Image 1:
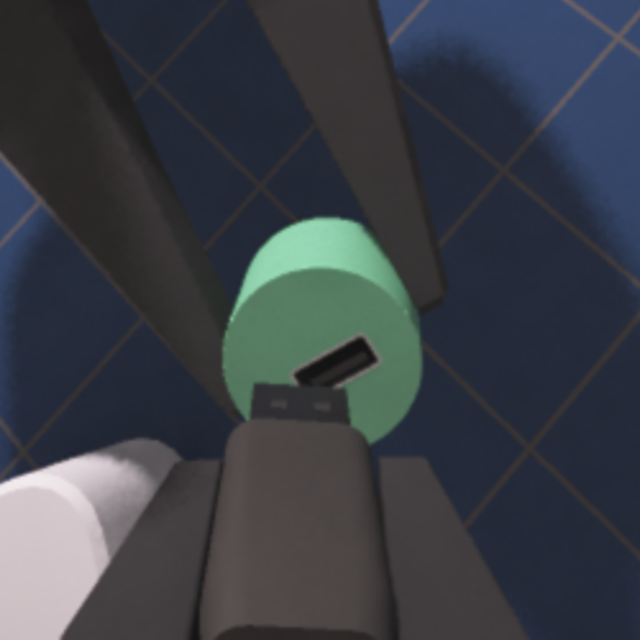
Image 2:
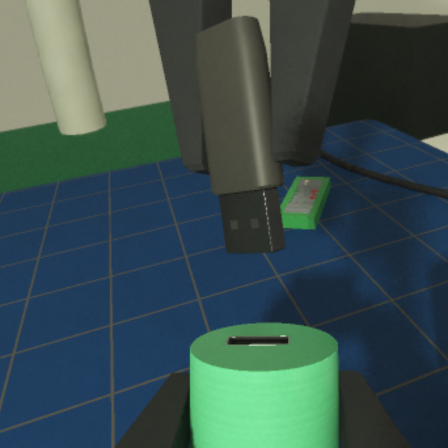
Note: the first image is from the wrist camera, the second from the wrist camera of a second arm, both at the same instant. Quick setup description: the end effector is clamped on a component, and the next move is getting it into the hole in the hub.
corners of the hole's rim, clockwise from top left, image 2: (229, 337), (287, 336), (288, 344), (227, 344)
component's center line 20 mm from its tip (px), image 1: (298, 490)
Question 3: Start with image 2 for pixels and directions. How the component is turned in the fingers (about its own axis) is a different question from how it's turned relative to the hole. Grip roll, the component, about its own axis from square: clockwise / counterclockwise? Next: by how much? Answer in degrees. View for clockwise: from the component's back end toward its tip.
6° clockwise
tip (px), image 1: (299, 401)
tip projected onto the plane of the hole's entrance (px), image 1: (310, 329)
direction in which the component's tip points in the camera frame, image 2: [0.13, 0.99, -0.02]
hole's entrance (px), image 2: (258, 340)
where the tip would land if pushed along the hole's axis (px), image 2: (256, 352)
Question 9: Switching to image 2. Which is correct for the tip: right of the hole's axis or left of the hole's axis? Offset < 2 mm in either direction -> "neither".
neither
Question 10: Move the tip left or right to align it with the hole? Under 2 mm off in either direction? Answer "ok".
ok
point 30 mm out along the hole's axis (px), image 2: (256, 198)
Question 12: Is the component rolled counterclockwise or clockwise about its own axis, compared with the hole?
clockwise
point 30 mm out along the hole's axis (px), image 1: (323, 500)
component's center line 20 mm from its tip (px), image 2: (242, 150)
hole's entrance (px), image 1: (335, 367)
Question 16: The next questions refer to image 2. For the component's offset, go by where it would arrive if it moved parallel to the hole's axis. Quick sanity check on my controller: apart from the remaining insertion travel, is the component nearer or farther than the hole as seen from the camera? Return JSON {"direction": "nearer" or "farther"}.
{"direction": "nearer"}
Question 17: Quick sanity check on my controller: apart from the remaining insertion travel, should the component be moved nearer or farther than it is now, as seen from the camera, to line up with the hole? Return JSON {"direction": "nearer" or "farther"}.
{"direction": "farther"}
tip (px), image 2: (255, 251)
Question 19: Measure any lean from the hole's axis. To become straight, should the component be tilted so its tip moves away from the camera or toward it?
It should be tilted so its tip moves toward the camera.
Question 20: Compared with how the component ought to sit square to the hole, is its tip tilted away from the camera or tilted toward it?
Away from the camera
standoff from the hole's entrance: 19.5 mm
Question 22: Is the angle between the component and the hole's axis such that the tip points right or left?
right
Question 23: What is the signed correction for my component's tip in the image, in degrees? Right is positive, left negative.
-7°
